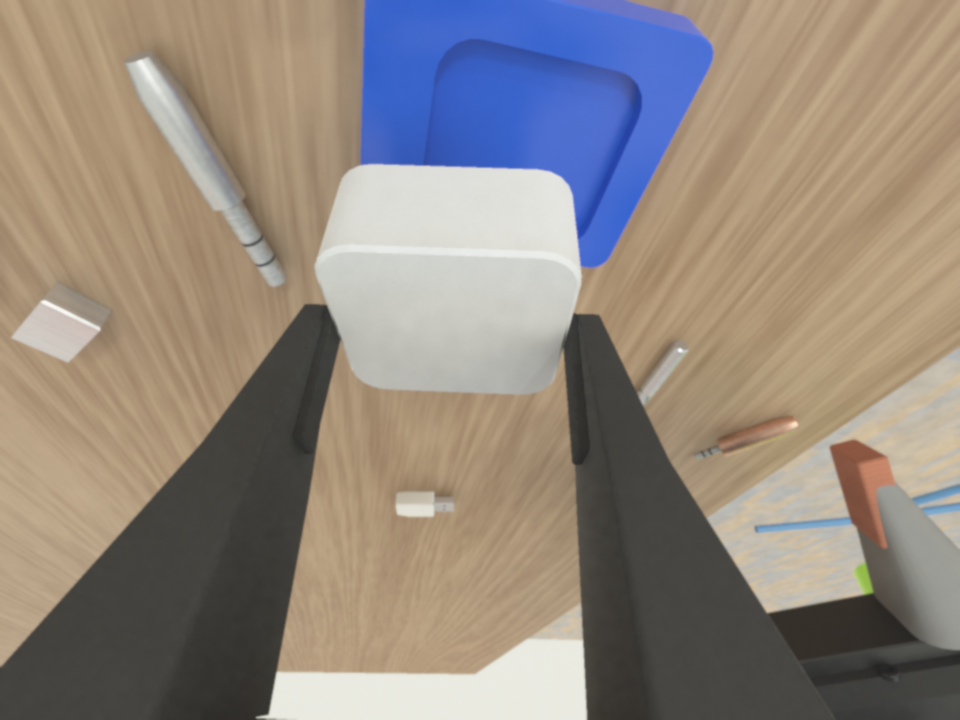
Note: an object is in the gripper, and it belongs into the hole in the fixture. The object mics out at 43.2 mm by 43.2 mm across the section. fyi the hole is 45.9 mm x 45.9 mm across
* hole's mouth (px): (521, 160)
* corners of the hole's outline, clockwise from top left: (441, 29), (656, 80), (577, 251), (415, 224)
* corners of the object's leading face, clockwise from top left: (336, 164), (573, 172), (543, 319), (375, 313)
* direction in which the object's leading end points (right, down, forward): [0.04, -0.83, 0.56]
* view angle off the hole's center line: 29 degrees
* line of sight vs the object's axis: 44 degrees
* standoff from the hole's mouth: 27.7 mm
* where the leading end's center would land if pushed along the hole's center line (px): (458, 183)
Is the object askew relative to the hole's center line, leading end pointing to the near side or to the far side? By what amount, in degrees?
near side, 6 degrees
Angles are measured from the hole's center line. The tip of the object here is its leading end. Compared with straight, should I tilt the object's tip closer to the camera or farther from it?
Farther from the camera.
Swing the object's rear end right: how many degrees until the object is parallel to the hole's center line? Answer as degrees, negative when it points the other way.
3
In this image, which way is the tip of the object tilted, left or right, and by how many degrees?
Right, 3 degrees
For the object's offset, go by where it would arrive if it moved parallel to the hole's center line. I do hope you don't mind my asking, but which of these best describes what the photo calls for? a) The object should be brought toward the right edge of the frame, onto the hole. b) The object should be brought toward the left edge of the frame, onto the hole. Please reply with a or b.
a
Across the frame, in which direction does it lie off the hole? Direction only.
left
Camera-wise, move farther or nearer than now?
Nearer
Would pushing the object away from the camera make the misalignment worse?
Yes
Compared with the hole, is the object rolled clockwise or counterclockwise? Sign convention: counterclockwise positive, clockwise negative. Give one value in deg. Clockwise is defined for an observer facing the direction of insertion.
11
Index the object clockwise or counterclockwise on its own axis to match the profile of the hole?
clockwise
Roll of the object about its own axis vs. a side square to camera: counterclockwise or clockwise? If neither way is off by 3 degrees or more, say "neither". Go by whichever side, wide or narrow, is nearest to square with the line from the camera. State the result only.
counterclockwise
